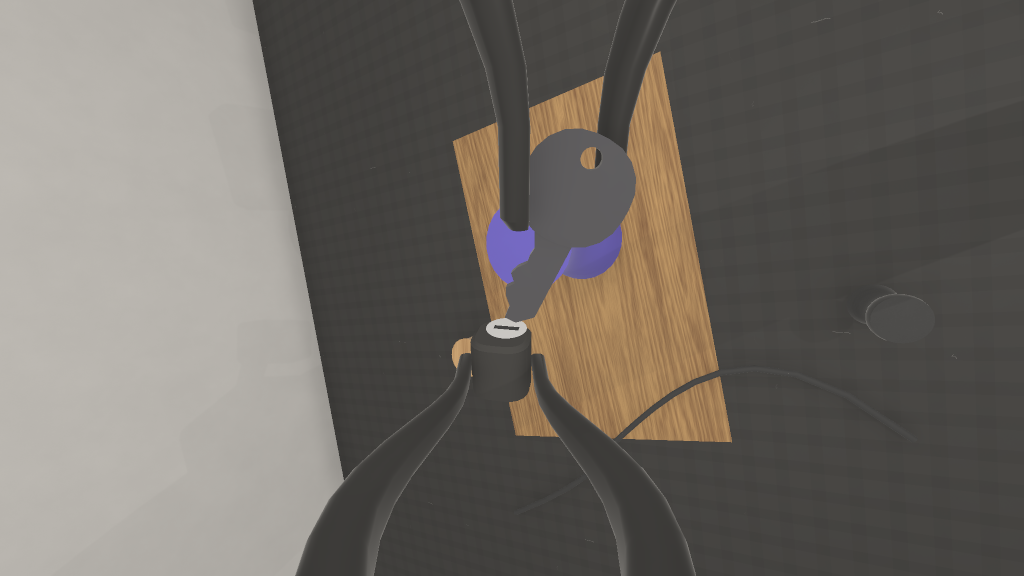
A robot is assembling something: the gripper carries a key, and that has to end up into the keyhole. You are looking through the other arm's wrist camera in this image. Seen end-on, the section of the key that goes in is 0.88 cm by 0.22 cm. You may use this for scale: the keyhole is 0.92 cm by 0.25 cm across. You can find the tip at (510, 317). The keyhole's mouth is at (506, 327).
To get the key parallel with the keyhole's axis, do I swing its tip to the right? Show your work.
Tip at (510, 317)
30 mm back along its center line: (574, 191)
If it were straight, that would be at (509, 177)
The difference has a component of 65.9 px to the right
At about 5.27 px/mm, that's 65.9 / 5.27 = 12.5 mm
Its rear end leans asin(12.5 / 30) = 25° that way, so its tip points to the left
Answer: Yes

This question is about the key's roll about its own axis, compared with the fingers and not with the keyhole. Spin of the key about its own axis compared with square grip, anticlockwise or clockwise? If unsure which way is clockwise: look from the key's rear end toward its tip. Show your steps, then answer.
Across its tip, its midline runs from (505, 315) to (516, 320)
Square in the fingers, that would run from (505, 317) to (515, 318)
So it's rolled about 31° clockwise
Answer: Clockwise

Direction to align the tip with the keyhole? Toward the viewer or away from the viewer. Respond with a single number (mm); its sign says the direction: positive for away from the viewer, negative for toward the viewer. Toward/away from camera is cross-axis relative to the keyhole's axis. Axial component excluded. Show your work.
Tip at (510, 317), keyhole at (506, 327)
Gap along the axis ≈ 29.9 mm
Pushed straight in, it lands at (512, 423)
Its miss has a component of 92.3 px toward the viewer
Scale that way ≈ 1.91 px/mm
Offset = 92.3 / 1.91 = 48.3 mm
Answer: 48.3

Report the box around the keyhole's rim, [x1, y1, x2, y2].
[493, 325, 519, 330]

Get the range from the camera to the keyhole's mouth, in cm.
14.3 cm

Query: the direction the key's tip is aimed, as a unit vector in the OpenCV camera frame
[-0.41, 0.83, 0.37]

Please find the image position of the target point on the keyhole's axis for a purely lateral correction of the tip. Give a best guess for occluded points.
(505, 249)
